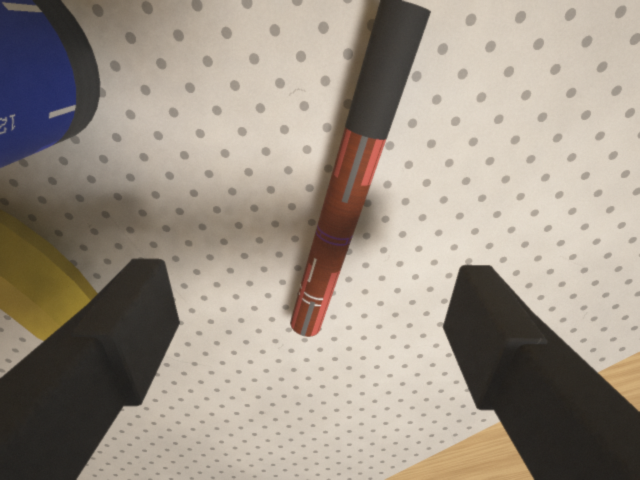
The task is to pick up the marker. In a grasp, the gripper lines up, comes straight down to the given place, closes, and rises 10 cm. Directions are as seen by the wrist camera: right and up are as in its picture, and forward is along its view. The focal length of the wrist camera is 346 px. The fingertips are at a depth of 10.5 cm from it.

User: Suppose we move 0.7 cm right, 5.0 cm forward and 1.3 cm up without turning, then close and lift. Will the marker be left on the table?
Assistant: No
